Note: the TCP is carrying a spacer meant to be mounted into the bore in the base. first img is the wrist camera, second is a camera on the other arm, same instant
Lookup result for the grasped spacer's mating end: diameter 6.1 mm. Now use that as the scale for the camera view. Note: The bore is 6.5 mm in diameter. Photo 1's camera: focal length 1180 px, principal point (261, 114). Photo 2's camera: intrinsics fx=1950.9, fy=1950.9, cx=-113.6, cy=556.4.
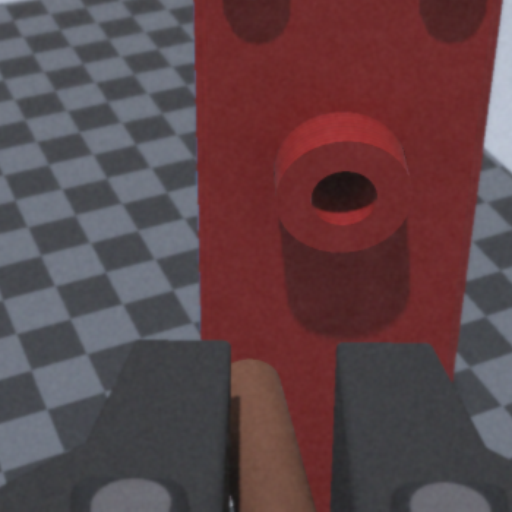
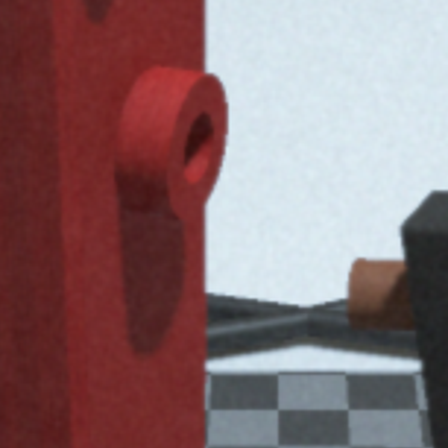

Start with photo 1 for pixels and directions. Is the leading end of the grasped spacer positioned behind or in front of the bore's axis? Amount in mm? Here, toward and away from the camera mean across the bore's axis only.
behind, 5 mm

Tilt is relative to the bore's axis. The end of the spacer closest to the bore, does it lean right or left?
It leans left.

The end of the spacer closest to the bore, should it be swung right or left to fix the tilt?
It should be swung right.

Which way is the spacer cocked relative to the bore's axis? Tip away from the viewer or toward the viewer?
away

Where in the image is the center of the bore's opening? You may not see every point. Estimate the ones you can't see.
(344, 198)

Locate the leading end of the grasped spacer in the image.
(246, 388)

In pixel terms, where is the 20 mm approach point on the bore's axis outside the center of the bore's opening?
(364, 339)

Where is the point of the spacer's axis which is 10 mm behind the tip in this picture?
(264, 467)

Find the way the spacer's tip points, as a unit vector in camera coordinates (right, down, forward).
[-0.16, -0.42, 0.89]

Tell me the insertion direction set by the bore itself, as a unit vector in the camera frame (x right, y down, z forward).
[-0.03, -0.53, 0.85]

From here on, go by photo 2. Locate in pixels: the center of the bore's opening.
(198, 147)

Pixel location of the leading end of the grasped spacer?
(355, 294)

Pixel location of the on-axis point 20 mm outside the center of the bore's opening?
(410, 181)

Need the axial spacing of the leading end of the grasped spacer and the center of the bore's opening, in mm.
19 mm

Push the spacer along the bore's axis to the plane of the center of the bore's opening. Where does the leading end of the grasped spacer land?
(152, 256)

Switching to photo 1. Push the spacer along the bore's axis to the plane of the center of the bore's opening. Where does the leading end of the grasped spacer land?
(243, 250)

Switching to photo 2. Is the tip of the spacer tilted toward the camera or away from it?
toward
